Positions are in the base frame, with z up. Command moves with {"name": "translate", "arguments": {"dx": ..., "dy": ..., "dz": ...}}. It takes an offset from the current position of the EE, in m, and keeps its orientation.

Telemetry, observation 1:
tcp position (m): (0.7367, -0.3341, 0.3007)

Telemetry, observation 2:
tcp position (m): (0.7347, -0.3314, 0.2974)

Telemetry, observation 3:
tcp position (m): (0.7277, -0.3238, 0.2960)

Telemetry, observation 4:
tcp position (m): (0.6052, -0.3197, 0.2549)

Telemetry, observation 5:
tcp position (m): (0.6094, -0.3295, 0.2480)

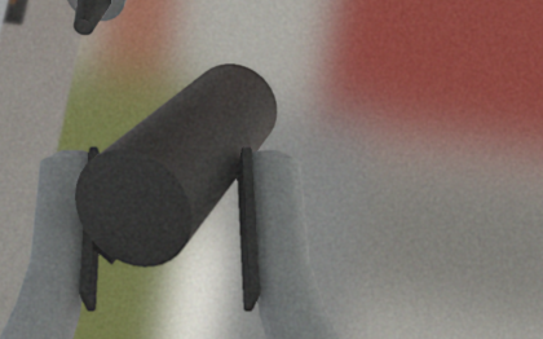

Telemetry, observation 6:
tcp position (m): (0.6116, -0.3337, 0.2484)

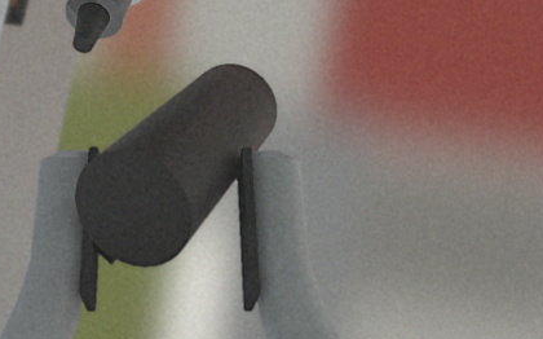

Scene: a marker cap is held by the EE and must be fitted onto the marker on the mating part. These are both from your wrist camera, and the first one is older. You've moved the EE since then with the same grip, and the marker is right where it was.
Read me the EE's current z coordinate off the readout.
0.2484 m
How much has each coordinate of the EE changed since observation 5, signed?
(0.0022, -0.0042, 0.0004)
